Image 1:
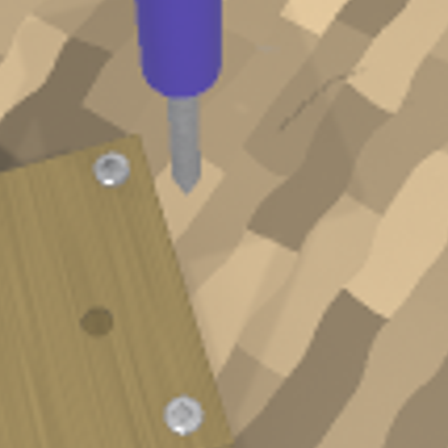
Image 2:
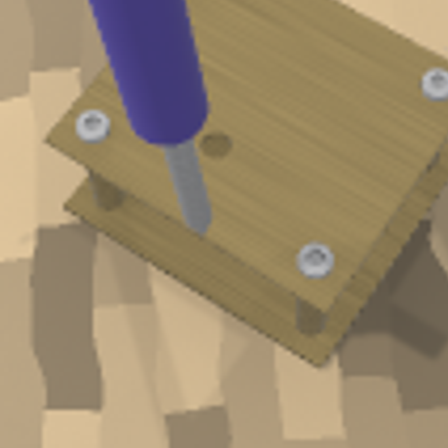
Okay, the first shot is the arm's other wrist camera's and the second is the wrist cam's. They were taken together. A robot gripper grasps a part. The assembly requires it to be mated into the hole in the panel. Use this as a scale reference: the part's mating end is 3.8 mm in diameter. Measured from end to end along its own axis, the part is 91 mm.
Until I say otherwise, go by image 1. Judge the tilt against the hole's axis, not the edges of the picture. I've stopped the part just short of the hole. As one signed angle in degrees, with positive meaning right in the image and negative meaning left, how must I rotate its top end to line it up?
-3.5°
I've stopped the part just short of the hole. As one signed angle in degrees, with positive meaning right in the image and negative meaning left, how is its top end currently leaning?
3.5°
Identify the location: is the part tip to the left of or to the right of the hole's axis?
Right
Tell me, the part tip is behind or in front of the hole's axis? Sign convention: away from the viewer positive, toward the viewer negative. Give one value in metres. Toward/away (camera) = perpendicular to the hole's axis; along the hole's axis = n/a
0.0100
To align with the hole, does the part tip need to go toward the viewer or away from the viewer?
Toward
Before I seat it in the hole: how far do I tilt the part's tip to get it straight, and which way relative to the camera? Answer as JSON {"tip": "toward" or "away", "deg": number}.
{"tip": "toward", "deg": 2.4}
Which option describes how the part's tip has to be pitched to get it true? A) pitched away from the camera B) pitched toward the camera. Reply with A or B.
B
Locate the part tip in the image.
(187,193)
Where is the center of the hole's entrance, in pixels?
(97,322)
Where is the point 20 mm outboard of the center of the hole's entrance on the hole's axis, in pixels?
(74,266)
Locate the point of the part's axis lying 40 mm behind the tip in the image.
(180,41)
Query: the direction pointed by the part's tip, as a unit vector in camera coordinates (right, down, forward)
[0.01, 0.52, 0.85]
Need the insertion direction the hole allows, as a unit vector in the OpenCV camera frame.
[0.08, 0.54, 0.84]
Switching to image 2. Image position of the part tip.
(202,233)
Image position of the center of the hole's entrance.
(216,145)
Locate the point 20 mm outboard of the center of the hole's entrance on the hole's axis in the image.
(211,75)
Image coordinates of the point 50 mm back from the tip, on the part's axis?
(149,41)
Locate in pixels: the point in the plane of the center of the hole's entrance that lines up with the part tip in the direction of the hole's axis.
(206,267)
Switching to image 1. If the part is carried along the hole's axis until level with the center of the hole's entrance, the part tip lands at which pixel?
(194,227)
